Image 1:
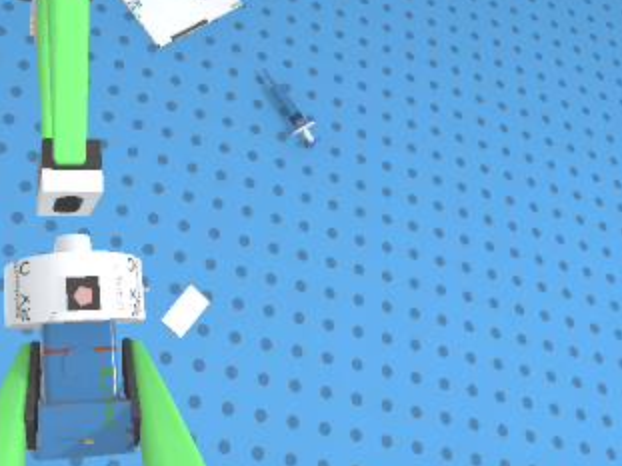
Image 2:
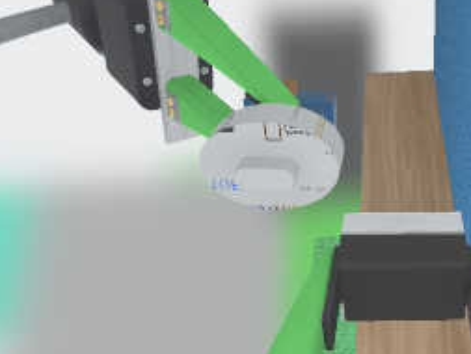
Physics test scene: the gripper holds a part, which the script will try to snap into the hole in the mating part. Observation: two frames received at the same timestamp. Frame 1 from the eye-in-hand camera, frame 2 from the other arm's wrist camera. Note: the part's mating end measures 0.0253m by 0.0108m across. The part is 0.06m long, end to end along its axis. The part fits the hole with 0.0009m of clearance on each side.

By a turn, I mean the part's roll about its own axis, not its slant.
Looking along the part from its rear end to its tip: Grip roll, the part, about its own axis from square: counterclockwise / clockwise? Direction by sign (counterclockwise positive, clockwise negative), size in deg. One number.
-6

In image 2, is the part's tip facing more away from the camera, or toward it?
Toward
